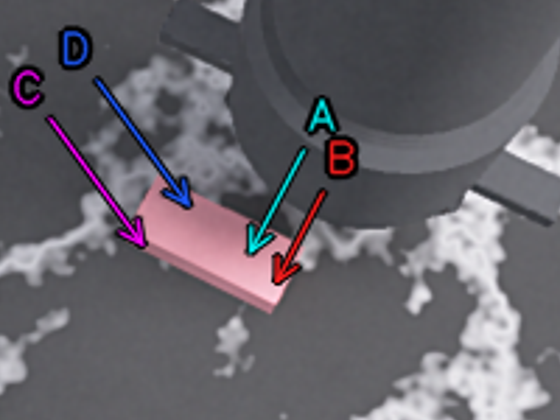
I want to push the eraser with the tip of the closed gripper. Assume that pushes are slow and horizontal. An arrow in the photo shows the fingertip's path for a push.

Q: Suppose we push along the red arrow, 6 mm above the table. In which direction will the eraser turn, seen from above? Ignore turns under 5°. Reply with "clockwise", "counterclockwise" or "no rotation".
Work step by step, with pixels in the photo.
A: The push goes from [323, 192] to [277, 281].
In the photo, it goes mostly down.
The center of mass is at [214, 244].
The push's line passes right of the center of mass.
Pushing down, right of the center of mass, turns it clockwise.
Answer: clockwise
